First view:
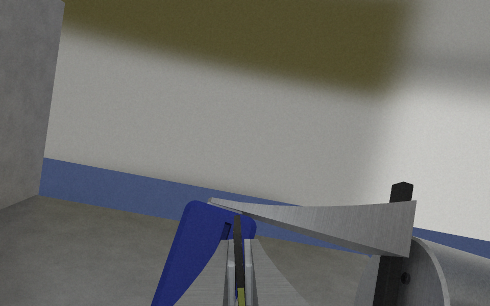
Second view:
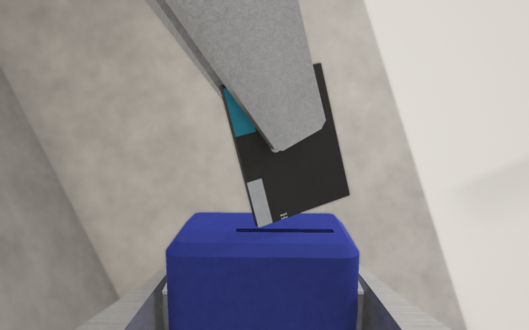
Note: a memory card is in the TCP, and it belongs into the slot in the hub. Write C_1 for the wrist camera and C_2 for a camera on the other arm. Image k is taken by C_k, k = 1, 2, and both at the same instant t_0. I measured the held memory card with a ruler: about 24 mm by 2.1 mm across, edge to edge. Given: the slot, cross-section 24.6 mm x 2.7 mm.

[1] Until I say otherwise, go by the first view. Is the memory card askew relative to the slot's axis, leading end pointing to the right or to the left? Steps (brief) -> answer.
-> Leading end at (239, 248)
30 mm back along its center line: (240, 275)
If it were straight, that would be at (249, 249)
The difference has a component of 8.7 px to the left
At about 3.62 px/mm, that's 8.7 / 3.62 = 2.4 mm
Its rear end leans asin(2.4 / 30) = 5° that way, so its leading end points to the right
Final answer: right

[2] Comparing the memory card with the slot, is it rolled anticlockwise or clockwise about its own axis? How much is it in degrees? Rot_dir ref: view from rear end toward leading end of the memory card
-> 22° anticlockwise

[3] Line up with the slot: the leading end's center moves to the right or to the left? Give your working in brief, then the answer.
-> Leading end at (239, 248), slot at (218, 254)
Gap along the axis ≈ 7.1 mm
Pushed straight in, it lands at (237, 248)
Its miss has a component of 19.1 px to the right
Scale that way ≈ 2.65 px/mm
Offset = 19.1 / 2.65 = 7.2 mm
Final answer: left

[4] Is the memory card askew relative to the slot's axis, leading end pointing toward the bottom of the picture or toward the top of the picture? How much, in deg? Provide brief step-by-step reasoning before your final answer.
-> Leading end at (239, 248)
30 mm back along its center line: (240, 275)
If it were straight, that would be at (249, 249)
The difference has a component of 26.1 px toward the bottom of the picture
At about 3.81 px/mm, that's 26.1 / 3.81 = 6.9 mm
Its rear end leans asin(6.9 / 30) = 13° that way, so its leading end points toward the top of the picture
Final answer: 13° up

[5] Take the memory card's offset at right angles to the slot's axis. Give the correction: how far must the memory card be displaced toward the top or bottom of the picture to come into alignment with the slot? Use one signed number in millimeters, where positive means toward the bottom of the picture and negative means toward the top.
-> +2.3 mm

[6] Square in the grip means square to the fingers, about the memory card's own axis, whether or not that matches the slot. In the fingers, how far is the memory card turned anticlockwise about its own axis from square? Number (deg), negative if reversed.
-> 3

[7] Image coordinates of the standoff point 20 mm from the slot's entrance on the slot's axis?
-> (220, 256)

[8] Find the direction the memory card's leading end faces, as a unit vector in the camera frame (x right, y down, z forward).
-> [-0.02, 0.02, 1.00]

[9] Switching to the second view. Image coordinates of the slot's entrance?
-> (284, 230)

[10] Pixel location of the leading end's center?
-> (304, 210)

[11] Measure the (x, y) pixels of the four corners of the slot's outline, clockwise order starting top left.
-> (236, 228), (332, 229), (334, 232), (235, 231)

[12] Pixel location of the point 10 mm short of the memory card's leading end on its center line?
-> (294, 169)

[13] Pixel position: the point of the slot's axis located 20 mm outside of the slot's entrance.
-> (285, 151)

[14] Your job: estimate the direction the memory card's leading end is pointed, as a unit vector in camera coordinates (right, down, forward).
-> [0.24, 0.96, 0.14]

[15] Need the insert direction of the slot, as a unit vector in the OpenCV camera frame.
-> [0.00, 0.99, 0.16]

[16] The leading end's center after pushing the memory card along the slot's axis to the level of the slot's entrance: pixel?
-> (303, 239)

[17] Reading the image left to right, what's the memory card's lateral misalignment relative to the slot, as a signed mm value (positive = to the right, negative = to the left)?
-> +4.7 mm

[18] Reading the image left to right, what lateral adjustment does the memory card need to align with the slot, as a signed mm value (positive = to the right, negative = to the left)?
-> -4.7 mm
